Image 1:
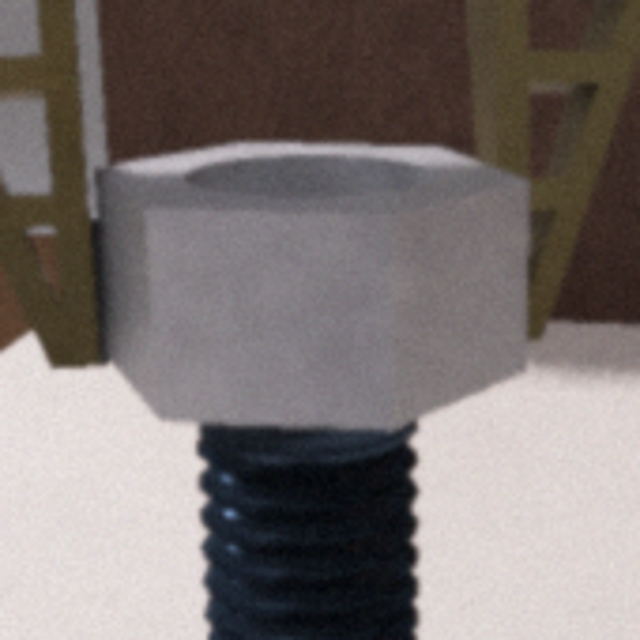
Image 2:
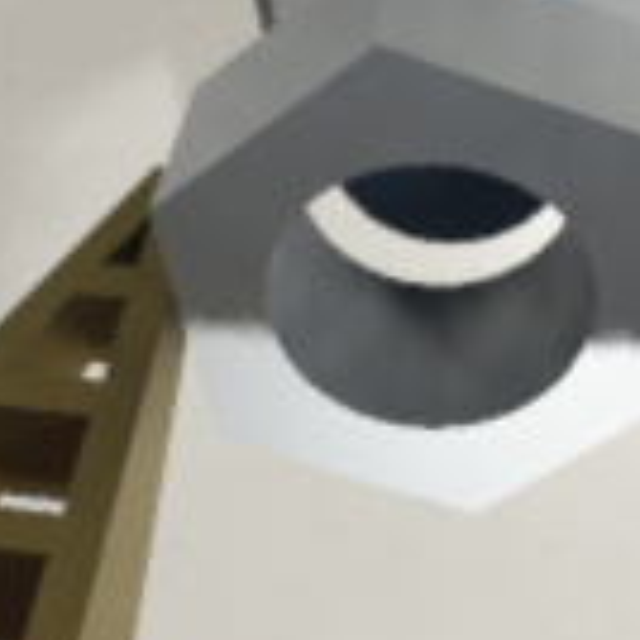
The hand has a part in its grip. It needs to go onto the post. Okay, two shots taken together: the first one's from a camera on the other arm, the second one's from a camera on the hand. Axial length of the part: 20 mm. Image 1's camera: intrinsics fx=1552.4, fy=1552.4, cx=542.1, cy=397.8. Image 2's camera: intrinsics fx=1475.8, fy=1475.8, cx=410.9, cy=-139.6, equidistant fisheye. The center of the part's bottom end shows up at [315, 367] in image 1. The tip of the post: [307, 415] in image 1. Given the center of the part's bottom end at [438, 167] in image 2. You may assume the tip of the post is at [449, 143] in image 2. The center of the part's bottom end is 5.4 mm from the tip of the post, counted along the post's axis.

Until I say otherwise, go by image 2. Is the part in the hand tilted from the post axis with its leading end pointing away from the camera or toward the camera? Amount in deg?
Away, 0.2°
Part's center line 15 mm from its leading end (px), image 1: [311, 227]
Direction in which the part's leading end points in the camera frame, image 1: [-0.02, 0.95, 0.31]
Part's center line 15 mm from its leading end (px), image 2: [433, 264]
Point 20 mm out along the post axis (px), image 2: [444, 269]
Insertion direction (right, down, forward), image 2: [0.04, -0.32, 0.94]
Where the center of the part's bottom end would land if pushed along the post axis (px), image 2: [439, 137]
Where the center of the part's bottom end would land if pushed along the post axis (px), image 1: [316, 416]
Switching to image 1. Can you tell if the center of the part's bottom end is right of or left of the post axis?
Right
